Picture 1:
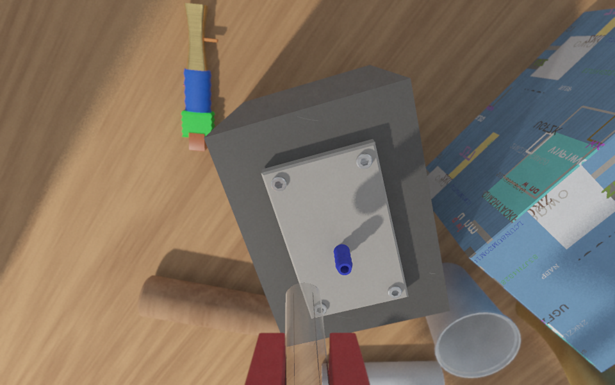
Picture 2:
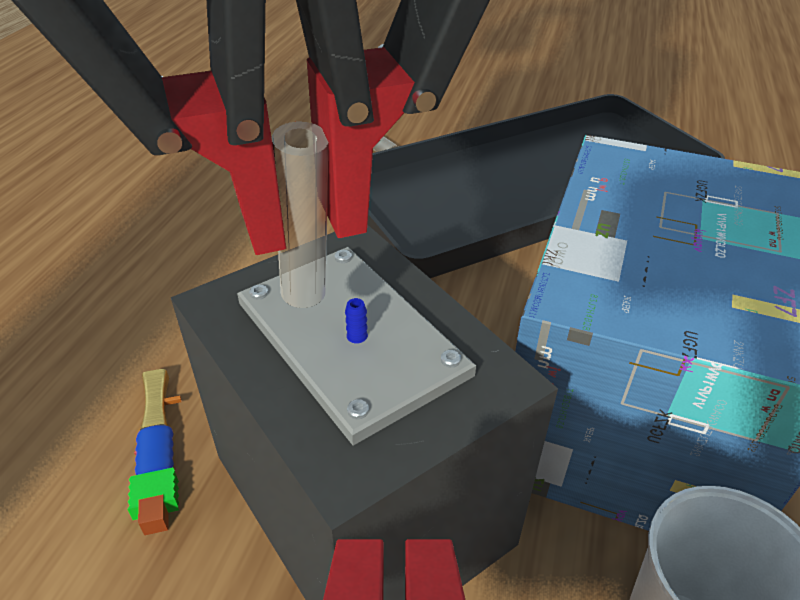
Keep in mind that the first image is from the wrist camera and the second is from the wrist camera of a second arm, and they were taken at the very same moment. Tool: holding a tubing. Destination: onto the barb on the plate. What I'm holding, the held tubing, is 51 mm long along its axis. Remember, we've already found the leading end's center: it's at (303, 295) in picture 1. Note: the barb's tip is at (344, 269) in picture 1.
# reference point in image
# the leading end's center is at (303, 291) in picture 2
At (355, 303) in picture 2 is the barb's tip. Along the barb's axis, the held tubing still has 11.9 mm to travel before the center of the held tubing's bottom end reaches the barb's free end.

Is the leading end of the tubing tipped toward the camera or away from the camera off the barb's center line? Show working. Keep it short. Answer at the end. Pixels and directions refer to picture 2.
If it were straight, the tubing would be seen about 49° from end-on
It's seen about 41° from end-on
Its back end leans 49 - 41 = 8° toward the camera, so its leading end points away from the camera
Answer: away
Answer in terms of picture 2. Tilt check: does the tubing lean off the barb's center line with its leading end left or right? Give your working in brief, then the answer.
Leading end at (303, 291)
50 mm back along its center line: (300, 142)
If it were straight, that would be at (283, 126)
The difference has a component of 16.5 px right
At about 4.5 px/mm, that's 16.5 / 4.5 = 3.7 mm
Its back end leans asin(3.7 / 50) = 4° that way, so its leading end points left
Answer: left
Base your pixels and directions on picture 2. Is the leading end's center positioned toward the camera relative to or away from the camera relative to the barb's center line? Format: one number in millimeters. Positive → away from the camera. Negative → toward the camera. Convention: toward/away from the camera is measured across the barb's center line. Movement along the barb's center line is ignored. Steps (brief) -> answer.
Picture 2: leading end at (303, 291), barb at (355, 303)
Picture 1: leading end at (303, 295), barb at (344, 269)
Let g be the gap along the axis, d the offset away from picture 2's camera, and s the offset to the right in picture 2
s ≈ -14.6 mm
In picture 2 it looks 4.2 mm out along the axis: 0.74 g + 0.67 d + 0.03 s = 4.2
In picture 1 it looks 6.6 mm out along the axis: 0.55 g - 0.77 d + 0.32 s = 6.6
Solving: g = 11.9 mm, d = -6.2 mm
Answer: -6.2
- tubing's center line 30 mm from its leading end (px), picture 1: (306, 372)
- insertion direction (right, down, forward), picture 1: [0.00, -0.38, 0.93]
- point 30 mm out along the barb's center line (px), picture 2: (351, 221)
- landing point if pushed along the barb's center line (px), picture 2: (306, 322)
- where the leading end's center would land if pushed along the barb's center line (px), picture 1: (303, 276)
